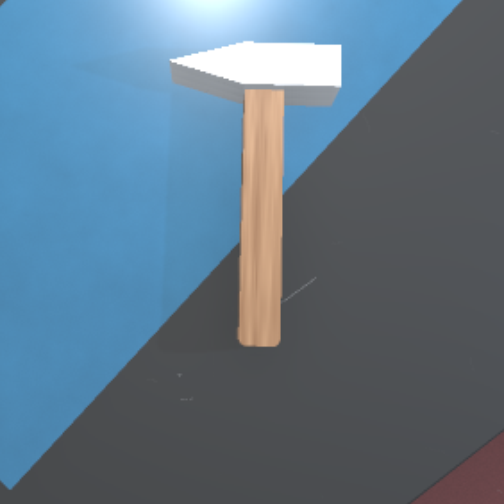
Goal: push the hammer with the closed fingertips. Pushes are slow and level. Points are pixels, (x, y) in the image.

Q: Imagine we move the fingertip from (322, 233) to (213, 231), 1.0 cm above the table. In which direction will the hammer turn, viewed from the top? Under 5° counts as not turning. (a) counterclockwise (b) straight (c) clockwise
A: c

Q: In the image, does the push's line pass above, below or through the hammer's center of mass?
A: Below it

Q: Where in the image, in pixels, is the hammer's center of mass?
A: (268, 87)

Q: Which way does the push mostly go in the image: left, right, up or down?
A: left
